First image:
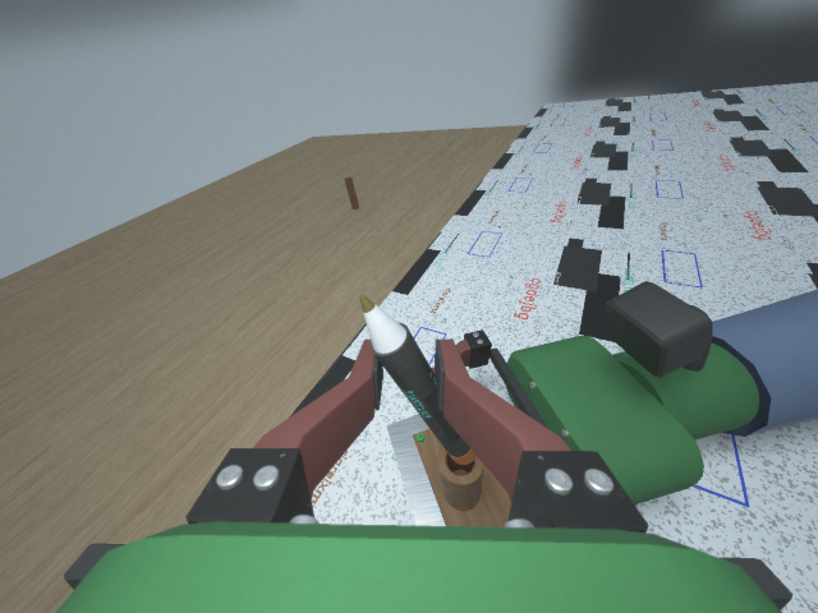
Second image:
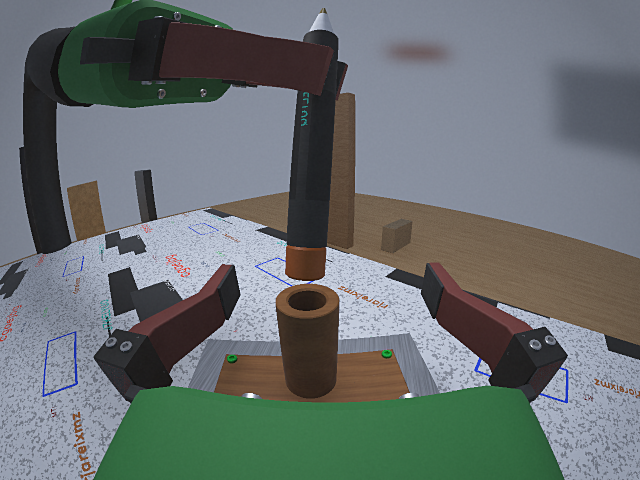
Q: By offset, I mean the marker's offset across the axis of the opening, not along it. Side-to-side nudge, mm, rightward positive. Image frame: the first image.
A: -2 mm

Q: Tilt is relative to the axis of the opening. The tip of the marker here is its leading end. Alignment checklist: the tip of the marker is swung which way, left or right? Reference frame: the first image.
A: right

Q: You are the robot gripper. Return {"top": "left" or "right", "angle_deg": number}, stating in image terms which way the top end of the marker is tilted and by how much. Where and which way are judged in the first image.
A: {"top": "left", "angle_deg": 14}

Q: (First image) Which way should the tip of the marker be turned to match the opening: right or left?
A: Left
